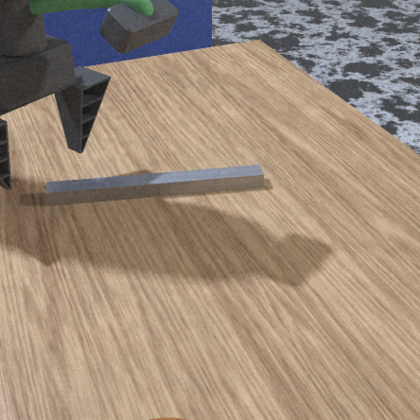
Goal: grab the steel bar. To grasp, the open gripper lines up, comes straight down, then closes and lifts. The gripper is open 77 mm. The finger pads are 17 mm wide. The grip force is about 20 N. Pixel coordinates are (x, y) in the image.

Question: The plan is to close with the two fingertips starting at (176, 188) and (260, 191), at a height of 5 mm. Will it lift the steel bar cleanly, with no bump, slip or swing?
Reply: No.
